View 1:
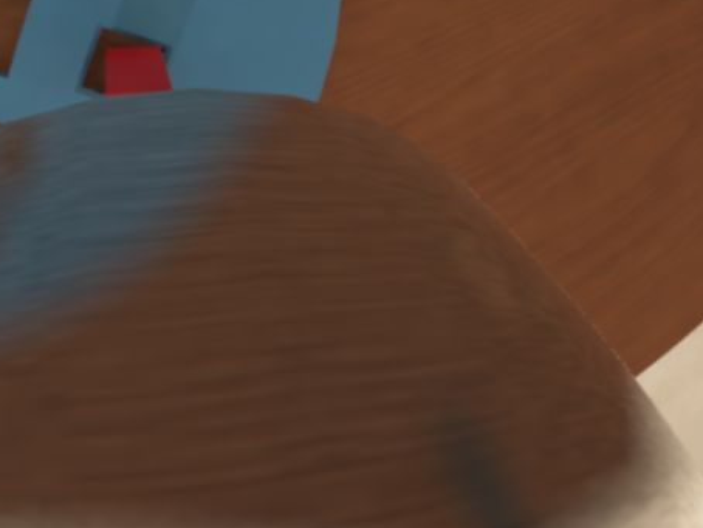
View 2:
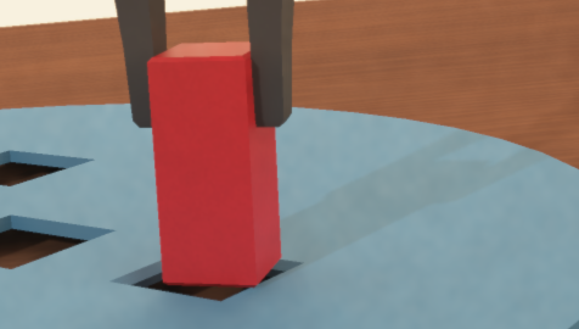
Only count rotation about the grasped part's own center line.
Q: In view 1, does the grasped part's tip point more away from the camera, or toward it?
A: Away
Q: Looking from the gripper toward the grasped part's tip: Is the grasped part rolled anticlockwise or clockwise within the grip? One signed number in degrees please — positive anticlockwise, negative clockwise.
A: 0.0
